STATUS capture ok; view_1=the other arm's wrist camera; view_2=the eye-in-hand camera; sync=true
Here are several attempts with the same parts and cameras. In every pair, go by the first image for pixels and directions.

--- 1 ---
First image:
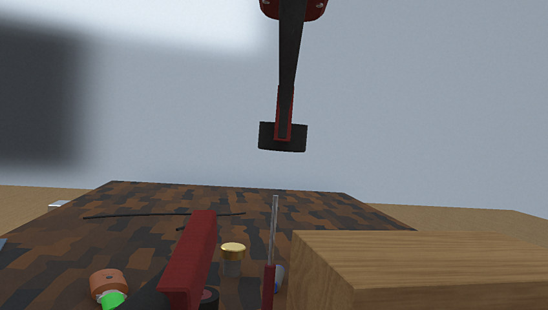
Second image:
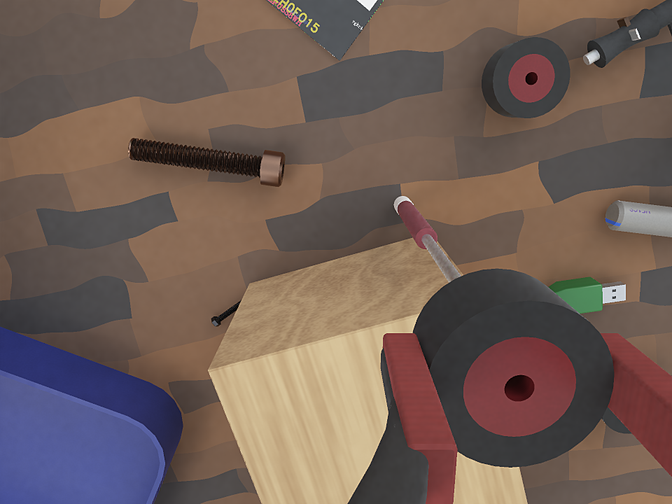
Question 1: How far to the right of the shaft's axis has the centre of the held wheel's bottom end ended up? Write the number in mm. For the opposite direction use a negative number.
1.4

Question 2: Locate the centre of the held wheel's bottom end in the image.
(281, 150)

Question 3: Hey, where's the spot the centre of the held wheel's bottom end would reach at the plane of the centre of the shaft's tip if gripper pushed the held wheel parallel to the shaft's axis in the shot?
(277, 195)

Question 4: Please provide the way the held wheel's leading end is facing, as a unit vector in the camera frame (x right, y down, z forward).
[-0.08, 1.00, 0.06]

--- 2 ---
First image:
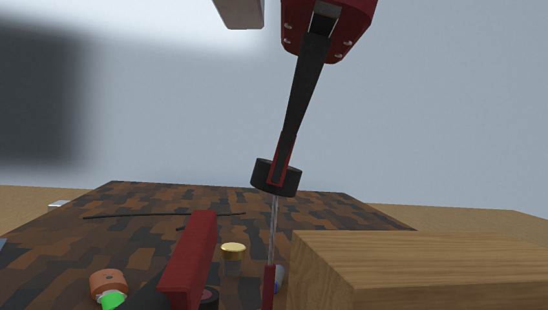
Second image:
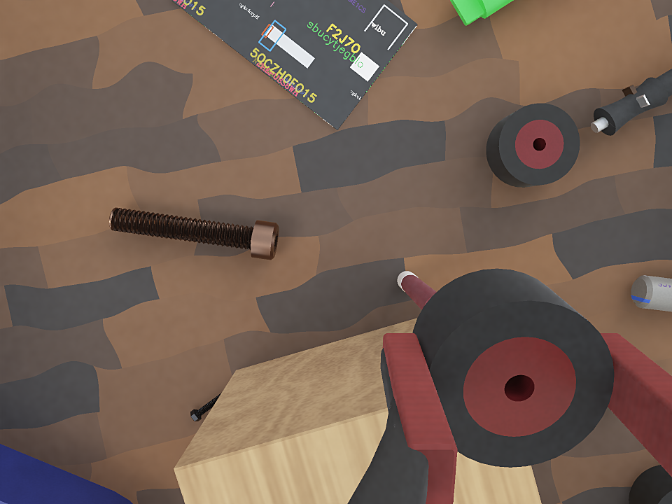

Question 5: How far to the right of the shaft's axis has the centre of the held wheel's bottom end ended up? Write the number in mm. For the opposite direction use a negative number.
-2.6

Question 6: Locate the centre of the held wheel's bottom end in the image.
(272, 190)

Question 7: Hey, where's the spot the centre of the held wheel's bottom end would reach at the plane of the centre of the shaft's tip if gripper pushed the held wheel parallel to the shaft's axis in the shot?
(271, 195)

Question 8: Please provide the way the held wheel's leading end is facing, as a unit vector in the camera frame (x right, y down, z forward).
[-0.28, 0.96, 0.06]

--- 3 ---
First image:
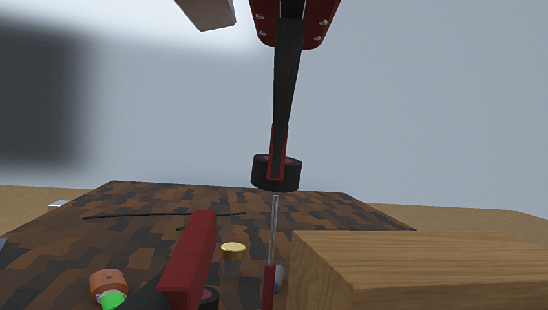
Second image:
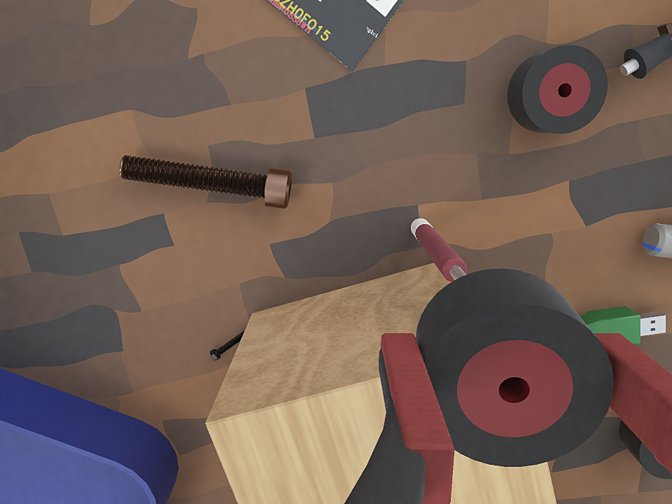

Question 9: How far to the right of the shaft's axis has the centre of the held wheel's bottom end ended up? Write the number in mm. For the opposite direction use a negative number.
-1.5

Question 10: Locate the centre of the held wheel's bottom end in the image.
(274, 185)

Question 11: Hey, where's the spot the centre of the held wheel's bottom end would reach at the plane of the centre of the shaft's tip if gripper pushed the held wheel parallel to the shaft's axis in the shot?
(273, 196)

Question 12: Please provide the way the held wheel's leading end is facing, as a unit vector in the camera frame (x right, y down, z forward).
[-0.14, 0.98, 0.17]
